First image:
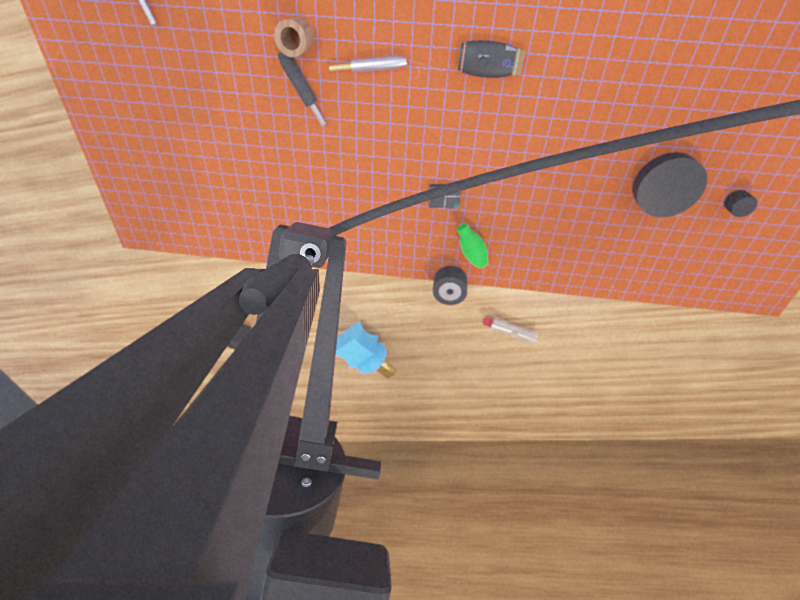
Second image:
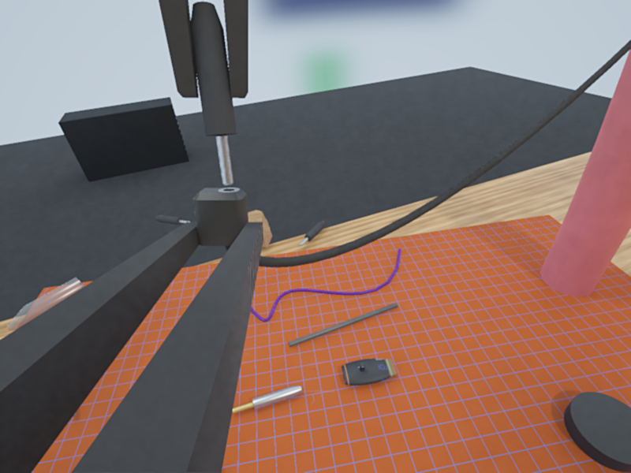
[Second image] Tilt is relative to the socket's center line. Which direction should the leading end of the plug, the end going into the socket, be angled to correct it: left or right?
left
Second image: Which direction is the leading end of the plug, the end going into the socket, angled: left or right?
right
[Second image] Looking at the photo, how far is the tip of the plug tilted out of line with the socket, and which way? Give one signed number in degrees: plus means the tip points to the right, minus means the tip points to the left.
3°
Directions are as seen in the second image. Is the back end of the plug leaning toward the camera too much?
No
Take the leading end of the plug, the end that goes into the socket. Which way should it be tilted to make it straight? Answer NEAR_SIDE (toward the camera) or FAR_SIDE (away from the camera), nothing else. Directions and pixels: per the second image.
FAR_SIDE
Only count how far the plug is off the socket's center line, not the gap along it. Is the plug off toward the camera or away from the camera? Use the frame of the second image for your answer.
toward the camera
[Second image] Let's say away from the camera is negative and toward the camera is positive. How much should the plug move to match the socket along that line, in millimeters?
-1.9 mm
